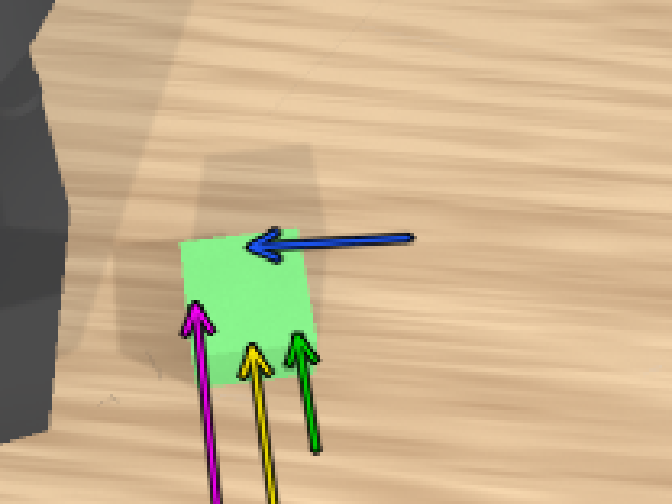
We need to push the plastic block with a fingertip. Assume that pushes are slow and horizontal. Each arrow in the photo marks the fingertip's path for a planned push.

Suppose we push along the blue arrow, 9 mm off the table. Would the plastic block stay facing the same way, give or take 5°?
No
